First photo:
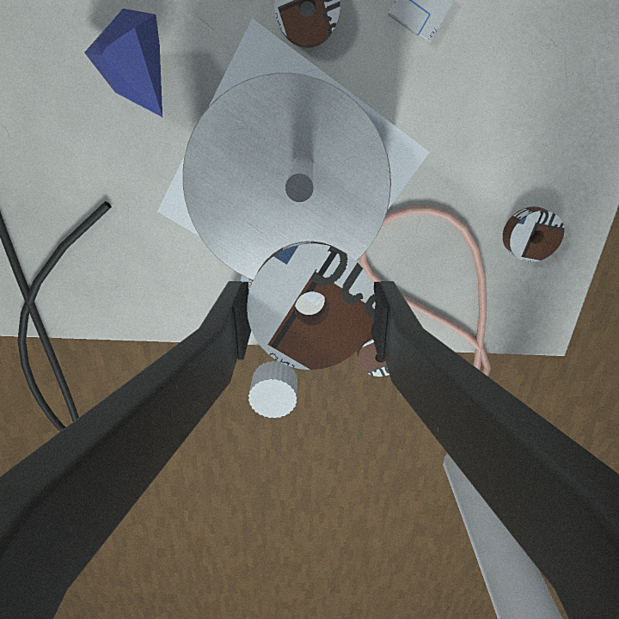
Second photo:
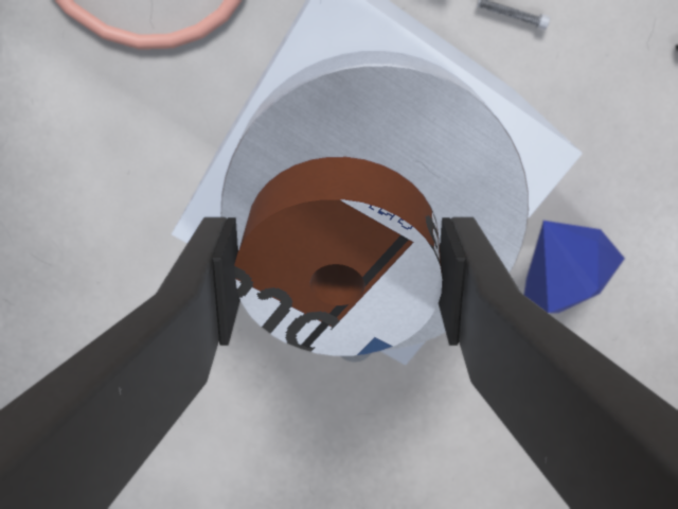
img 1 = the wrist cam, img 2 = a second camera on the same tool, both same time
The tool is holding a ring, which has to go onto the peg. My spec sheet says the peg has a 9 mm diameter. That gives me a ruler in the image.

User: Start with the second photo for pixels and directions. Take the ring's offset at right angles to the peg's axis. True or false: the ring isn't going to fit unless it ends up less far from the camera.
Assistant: False
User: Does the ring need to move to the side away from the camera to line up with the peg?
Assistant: Yes
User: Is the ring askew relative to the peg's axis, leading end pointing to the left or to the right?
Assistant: right
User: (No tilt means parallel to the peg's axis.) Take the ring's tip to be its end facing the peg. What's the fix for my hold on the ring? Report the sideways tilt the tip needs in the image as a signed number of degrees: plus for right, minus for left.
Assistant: -4°
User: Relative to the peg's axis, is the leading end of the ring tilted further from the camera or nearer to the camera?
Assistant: nearer
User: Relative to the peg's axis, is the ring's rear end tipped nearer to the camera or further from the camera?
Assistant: further
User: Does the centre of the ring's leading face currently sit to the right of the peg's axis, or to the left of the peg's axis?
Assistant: left
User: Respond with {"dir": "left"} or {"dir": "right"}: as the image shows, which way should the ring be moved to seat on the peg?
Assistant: {"dir": "right"}
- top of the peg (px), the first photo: (299, 188)
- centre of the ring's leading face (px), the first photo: (309, 299)
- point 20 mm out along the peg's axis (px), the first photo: (297, 201)
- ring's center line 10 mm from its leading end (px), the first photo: (311, 306)
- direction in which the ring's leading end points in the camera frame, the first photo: [-0.06, -0.21, 0.98]
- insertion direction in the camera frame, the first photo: [0.00, -0.44, 0.90]
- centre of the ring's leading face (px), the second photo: (342, 238)
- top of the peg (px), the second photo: (354, 346)
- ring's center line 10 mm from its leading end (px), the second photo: (338, 271)
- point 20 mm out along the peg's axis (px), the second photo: (356, 398)
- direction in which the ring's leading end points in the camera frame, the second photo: [0.06, -0.64, 0.77]
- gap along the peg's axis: 12.5 mm
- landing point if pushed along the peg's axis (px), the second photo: (341, 214)
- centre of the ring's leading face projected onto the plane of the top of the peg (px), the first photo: (309, 284)
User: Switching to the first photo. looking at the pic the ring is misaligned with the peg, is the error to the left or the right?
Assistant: to the right
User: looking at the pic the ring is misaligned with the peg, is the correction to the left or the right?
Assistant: to the left
